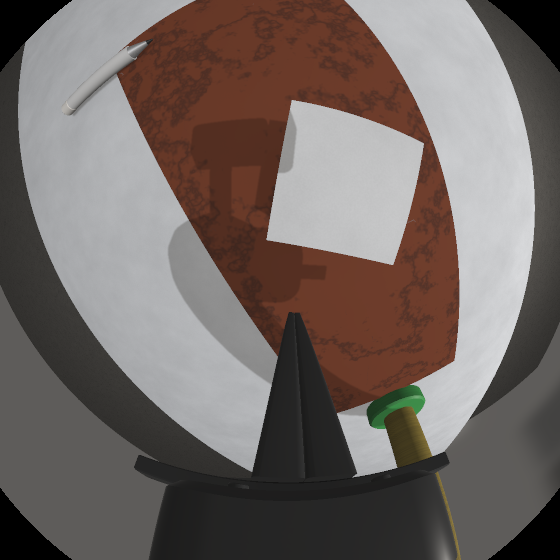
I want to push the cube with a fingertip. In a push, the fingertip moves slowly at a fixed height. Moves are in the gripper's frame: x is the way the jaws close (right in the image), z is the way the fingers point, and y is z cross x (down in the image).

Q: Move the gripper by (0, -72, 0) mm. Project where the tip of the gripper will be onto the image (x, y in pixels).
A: (303, 195)

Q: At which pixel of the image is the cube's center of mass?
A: (335, 183)

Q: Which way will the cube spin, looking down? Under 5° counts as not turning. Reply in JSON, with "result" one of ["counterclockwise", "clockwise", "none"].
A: {"result": "clockwise"}

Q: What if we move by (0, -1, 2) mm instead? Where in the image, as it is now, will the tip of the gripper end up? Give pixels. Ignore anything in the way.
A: (293, 317)

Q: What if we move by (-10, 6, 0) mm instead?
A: (276, 327)

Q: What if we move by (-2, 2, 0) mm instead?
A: (289, 323)

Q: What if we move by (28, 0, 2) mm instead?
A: (336, 319)

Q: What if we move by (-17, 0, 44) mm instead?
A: (269, 286)

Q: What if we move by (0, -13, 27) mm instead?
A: (293, 282)

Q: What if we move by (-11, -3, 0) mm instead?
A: (275, 315)
